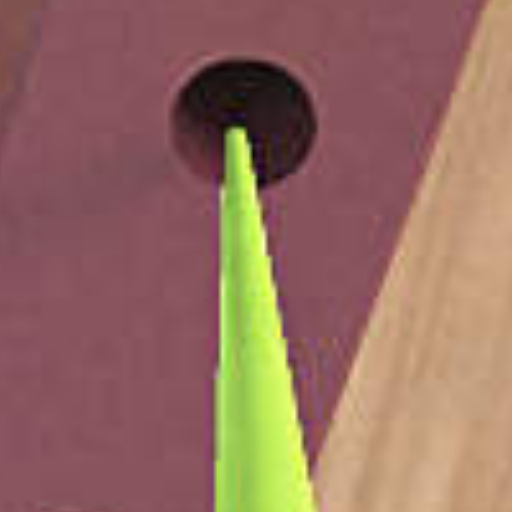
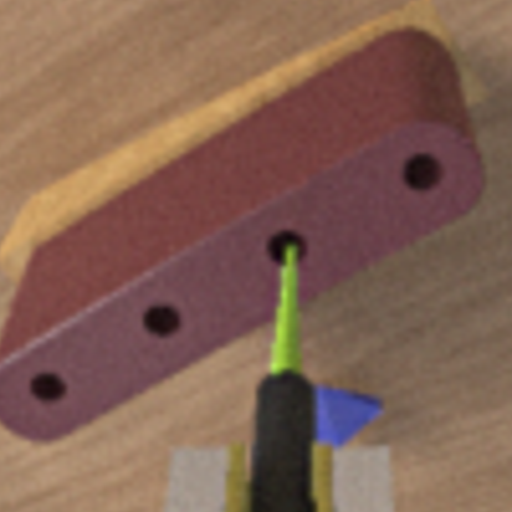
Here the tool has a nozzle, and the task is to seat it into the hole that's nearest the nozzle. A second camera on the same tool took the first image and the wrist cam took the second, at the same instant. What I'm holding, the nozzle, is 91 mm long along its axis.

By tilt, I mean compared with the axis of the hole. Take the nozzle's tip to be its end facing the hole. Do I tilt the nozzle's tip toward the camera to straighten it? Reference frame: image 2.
Yes.
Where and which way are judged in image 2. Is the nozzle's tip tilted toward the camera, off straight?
No.
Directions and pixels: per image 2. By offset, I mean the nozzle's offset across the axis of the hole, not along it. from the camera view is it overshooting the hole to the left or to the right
to the right
